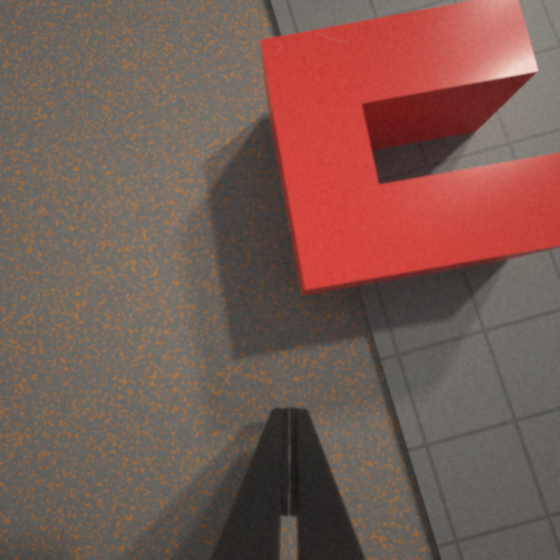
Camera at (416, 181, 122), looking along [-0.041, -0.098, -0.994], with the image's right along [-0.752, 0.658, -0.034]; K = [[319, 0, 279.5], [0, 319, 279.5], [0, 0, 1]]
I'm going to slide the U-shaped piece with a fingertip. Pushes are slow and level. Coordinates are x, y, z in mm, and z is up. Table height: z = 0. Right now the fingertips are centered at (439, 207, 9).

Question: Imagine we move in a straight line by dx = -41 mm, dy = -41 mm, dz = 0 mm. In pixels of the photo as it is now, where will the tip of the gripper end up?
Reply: (300, 247)

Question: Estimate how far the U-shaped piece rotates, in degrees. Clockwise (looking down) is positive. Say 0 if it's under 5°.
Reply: 10
